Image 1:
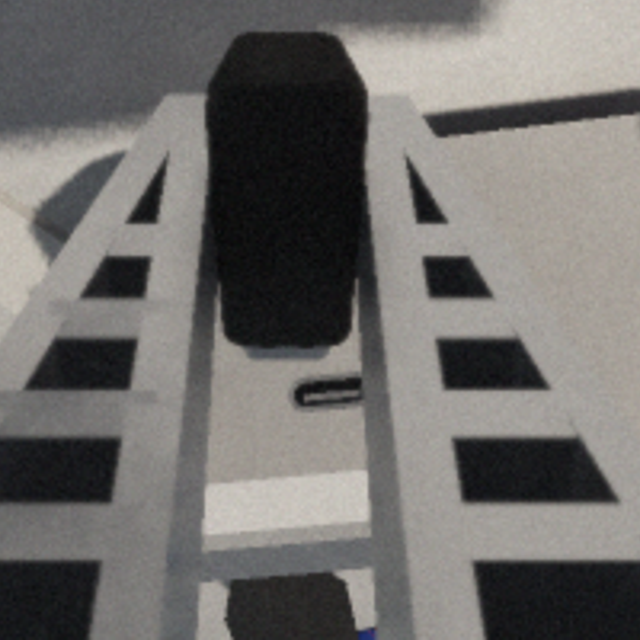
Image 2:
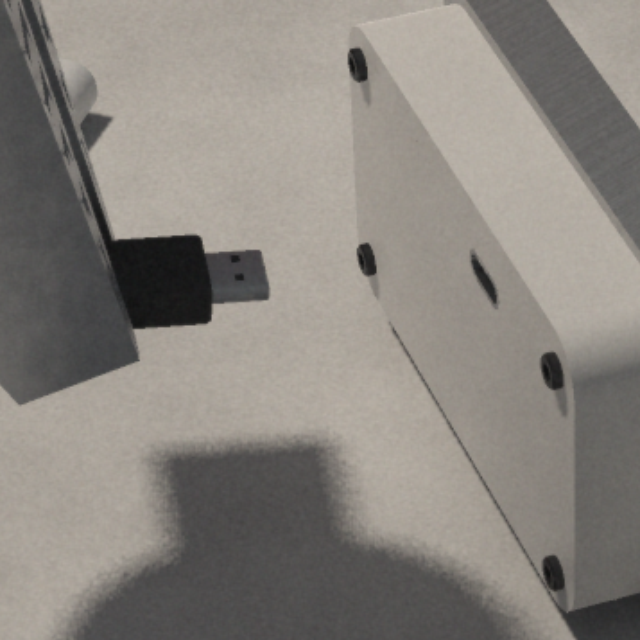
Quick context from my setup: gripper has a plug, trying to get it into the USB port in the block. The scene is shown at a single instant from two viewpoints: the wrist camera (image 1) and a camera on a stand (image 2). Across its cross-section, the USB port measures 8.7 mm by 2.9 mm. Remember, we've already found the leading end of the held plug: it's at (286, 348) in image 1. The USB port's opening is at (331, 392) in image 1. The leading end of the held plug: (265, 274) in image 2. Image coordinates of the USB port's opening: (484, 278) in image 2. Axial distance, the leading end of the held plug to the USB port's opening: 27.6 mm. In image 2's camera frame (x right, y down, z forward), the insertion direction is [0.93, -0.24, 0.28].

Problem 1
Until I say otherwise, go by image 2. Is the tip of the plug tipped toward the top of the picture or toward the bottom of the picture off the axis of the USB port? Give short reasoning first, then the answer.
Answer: Tip at (265, 274)
10 mm back along its center line: (180, 280)
If it were straight, that would be at (183, 293)
The difference has a component of 13.5 px toward the top of the picture
At about 8.58 px/mm, that's 13.5 / 8.58 = 1.6 mm
Its tail end leans asin(1.6 / 10) = 9° that way, so its tip points toward the bottom of the picture
Answer: down
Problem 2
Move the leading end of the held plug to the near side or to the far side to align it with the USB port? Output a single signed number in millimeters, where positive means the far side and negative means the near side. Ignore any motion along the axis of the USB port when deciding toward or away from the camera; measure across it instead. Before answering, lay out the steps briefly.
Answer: Image 2: tip at (265, 274), USB port at (484, 278)
Image 1: tip at (286, 348), USB port at (331, 392)
Let g be the gap along the axis, d the offset away from image 2's camera, and s the offset downward in image 2
s ≈ -6.4 mm
In image 2 it looks 25.0 mm out along the axis: 0.96 g + 0.27 d = 25.0
In image 1 it looks -2.7 mm across the axis (right is positive): 0.93 d - 0.38 s = -2.7
Solving: g = 27.6 mm, d = -5.5 mm
Answer: +5.5
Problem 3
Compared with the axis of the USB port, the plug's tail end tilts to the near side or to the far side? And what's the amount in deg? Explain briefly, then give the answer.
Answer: If it were straight, the plug would be seen about 77° from end-on
It's seen about 83° from end-on
Its tail end leans 83 - 77 = 6° to the far side, so its tip points to the near side
Answer: far side, 6°
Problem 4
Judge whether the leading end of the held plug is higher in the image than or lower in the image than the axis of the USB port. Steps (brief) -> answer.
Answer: Tip at (265, 274), USB port at (484, 278)
Gap along the axis ≈ 27.6 mm
Pushed straight in, it lands at (484, 223)
Its miss has a component of 53.6 px toward the top of the picture
Scale that way ≈ 8.33 px/mm
Offset = 53.6 / 8.33 = 6.4 mm
Answer: higher
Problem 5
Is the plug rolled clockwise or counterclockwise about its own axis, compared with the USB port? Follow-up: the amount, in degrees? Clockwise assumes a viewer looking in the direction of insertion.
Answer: clockwise, 1°
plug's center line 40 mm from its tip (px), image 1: (286, 118)
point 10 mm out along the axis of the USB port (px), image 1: (317, 350)
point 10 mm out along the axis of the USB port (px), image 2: (406, 297)
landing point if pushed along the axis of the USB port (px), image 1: (330, 467)
